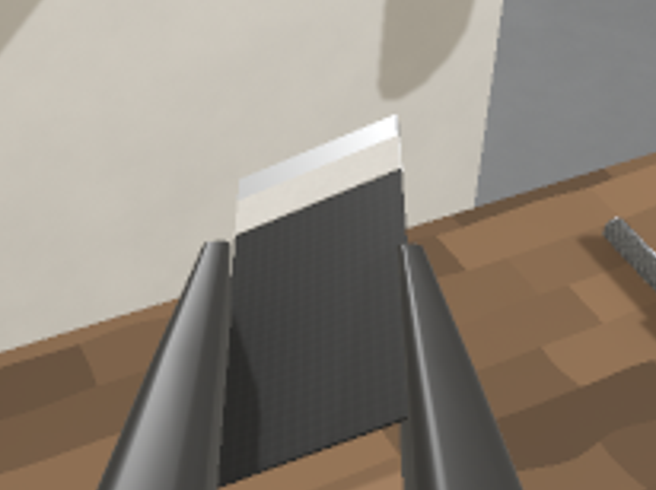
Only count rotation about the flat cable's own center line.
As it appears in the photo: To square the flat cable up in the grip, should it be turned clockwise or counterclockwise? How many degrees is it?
Clockwise, 28°
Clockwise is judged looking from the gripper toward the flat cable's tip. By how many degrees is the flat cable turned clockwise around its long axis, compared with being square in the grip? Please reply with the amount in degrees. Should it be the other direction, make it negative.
-28
